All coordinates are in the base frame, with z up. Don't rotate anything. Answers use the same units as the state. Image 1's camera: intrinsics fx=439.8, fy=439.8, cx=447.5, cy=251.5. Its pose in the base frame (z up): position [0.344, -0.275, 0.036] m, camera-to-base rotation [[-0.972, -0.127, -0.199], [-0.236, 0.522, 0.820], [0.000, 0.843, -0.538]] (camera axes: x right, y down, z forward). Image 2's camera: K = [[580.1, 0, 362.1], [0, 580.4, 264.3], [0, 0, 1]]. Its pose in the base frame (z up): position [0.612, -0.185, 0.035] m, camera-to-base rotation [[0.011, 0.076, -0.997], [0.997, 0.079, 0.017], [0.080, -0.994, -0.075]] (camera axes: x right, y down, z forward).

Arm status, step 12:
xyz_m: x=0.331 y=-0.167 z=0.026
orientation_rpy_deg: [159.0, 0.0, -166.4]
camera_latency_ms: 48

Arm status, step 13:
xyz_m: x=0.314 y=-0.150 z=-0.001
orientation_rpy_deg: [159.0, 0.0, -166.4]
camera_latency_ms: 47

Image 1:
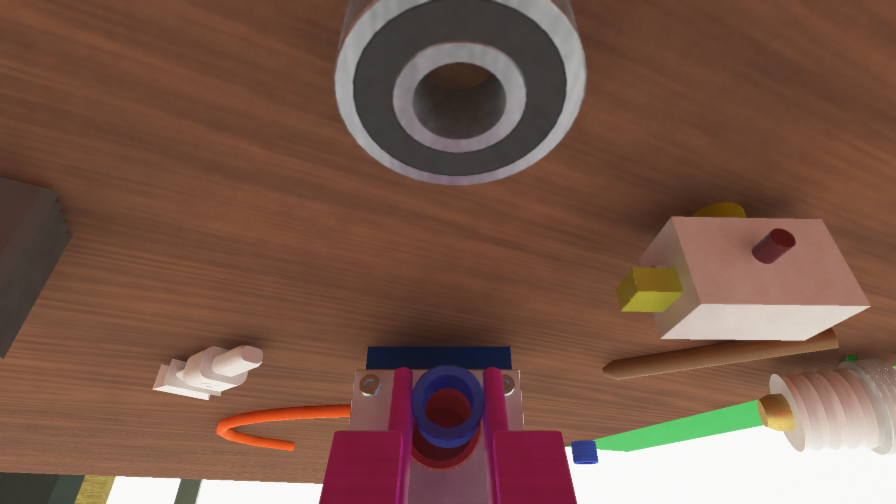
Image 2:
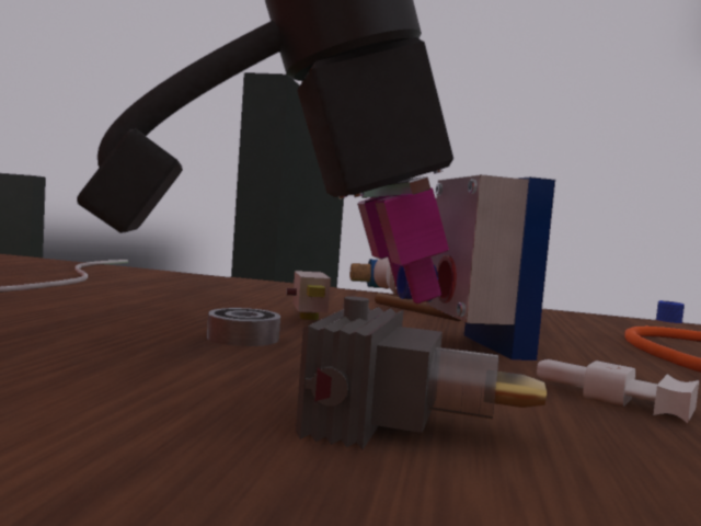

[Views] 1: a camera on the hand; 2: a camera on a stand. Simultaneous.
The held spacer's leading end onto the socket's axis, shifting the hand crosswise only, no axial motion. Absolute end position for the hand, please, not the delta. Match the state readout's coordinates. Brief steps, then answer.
Now at x=0.314 y=-0.150 z=-0.001
Move by x=0.002 y=0.001 z=0.002
x: 0.314 + 0.002 = 0.316
y: -0.150 + 0.001 = -0.149
z: -0.001 + 0.002 = 0.001
=> x=0.316 y=-0.149 z=0.001
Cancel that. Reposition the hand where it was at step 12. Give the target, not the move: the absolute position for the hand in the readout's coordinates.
x=0.331 y=-0.167 z=0.026
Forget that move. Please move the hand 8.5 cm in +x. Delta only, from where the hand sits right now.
x=0.085 y=0.000 z=0.000
